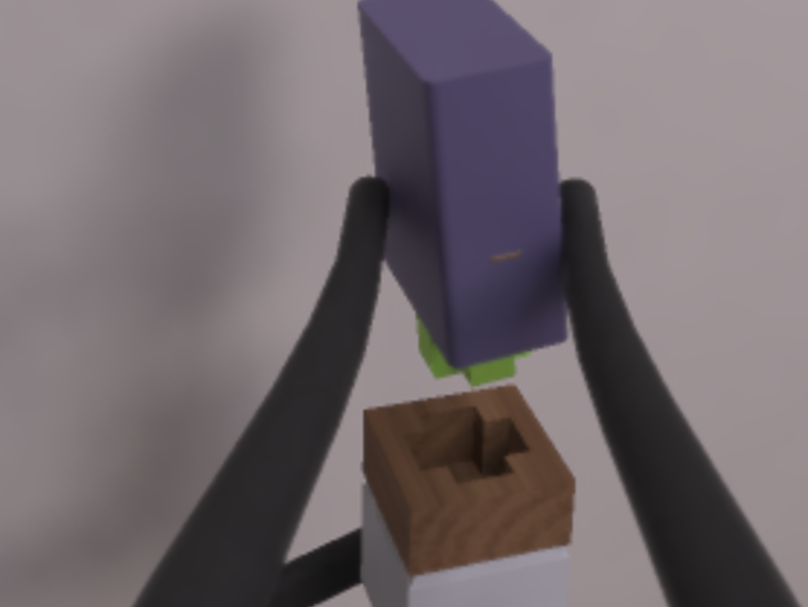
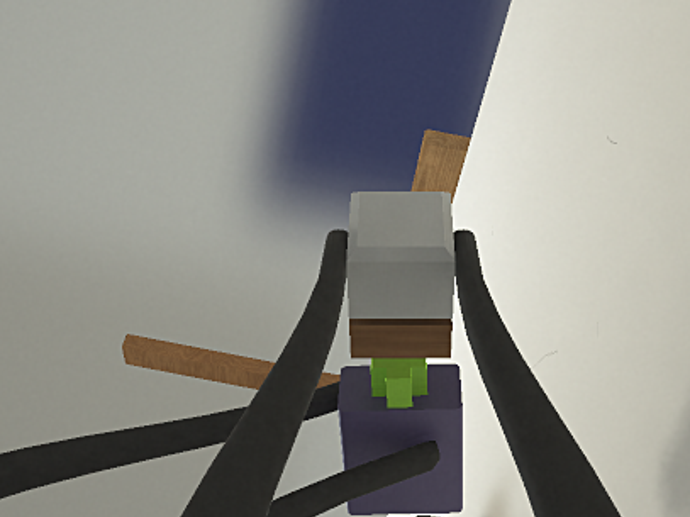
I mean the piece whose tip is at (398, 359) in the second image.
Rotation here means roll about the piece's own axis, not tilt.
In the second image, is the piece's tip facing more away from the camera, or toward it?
Toward
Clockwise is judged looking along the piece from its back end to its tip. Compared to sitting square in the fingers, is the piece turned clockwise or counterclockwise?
Counterclockwise
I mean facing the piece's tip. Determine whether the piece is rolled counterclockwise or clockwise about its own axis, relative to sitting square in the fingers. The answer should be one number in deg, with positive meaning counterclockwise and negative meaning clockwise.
-19
